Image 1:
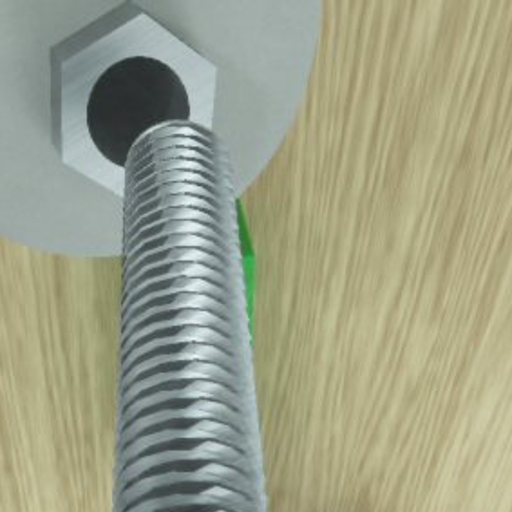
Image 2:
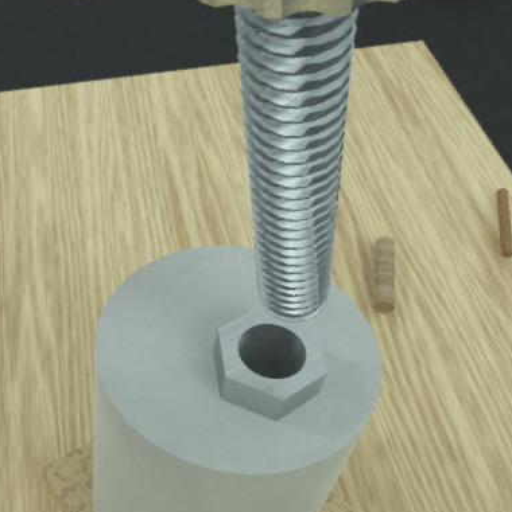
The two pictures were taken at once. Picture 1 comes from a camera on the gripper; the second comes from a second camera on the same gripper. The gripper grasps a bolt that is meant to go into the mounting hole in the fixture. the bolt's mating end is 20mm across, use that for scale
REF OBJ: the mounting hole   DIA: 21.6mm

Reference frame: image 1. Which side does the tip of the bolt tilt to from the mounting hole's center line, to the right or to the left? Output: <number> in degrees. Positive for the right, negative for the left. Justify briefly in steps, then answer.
Tip at (178, 169)
50 mm back along its center line: (184, 353)
If it were straight, that would be at (278, 293)
The difference has a component of 88.8 px to the left
At about 6.6 px/mm, that's 88.8 / 6.6 = 13.5 mm
Its tail end leans asin(13.5 / 50) = 16° that way, so its tip points to the right
Answer: 16
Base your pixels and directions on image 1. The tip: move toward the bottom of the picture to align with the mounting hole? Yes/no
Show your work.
Tip at (178, 169), mounting hole at (139, 115)
Gap along the axis ≈ 27.6 mm
Pushed straight in, it lands at (140, 122)
Its miss has a component of 7.3 px toward the bottom of the picture
Scale that way ≈ 5.21 px/mm
Offset = 7.3 / 5.21 = 1.4 mm
Answer: No
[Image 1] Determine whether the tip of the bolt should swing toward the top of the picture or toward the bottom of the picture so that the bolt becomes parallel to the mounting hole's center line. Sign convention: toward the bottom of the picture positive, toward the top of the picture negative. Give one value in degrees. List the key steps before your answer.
Tip at (178, 169)
50 mm back along its center line: (184, 353)
If it were straight, that would be at (278, 293)
The difference has a component of 53.2 px toward the bottom of the picture
At about 6.2 px/mm, that's 53.2 / 6.2 = 8.6 mm
Its tail end leans asin(8.6 / 50) = 10° that way, so its tip points toward the top of the picture
Answer: 10
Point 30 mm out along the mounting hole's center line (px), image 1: (181, 166)
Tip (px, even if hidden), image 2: (293, 292)
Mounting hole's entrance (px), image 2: (272, 350)
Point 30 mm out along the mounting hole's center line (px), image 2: (293, 282)
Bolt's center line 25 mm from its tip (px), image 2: (293, 241)
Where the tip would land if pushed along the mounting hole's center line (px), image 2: (274, 353)
